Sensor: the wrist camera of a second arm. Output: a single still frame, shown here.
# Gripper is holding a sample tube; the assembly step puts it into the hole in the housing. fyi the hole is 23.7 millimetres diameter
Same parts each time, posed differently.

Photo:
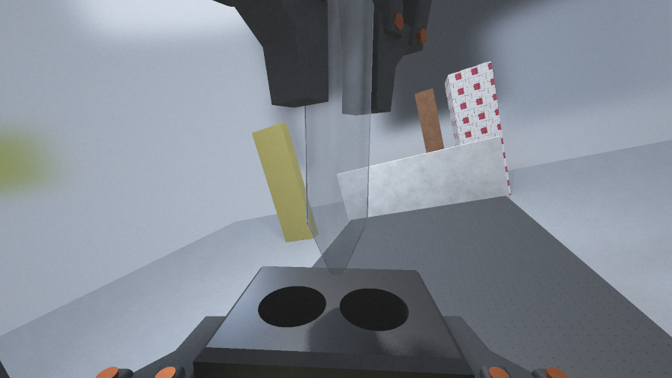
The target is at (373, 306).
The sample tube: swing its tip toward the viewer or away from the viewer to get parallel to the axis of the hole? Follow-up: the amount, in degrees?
0 degrees

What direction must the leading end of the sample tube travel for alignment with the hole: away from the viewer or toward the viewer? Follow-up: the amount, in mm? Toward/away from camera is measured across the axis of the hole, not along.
2.3 mm toward

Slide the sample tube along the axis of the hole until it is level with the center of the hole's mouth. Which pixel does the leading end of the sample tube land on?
(336, 300)

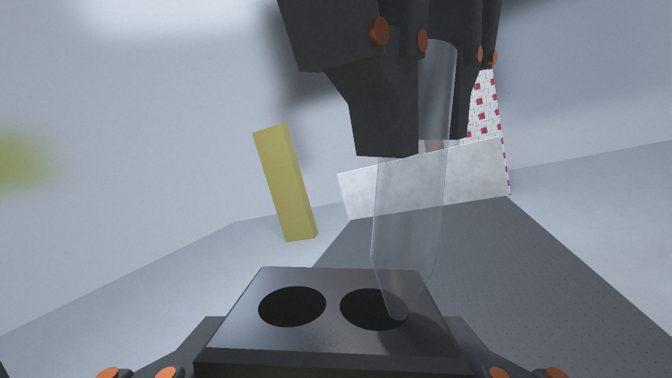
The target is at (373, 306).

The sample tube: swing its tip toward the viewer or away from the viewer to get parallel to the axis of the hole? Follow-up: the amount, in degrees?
9 degrees away

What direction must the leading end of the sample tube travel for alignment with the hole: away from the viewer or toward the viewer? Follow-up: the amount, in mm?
4.0 mm away

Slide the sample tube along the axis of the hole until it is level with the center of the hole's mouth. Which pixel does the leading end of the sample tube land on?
(397, 317)

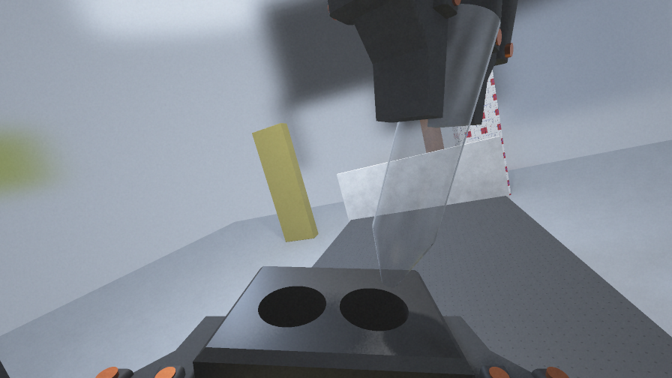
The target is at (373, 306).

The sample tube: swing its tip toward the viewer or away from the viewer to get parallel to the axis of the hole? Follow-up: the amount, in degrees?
3 degrees away

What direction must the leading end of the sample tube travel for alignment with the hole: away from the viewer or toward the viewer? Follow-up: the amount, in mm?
2.2 mm toward

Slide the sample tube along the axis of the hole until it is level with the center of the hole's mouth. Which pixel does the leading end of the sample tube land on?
(387, 304)
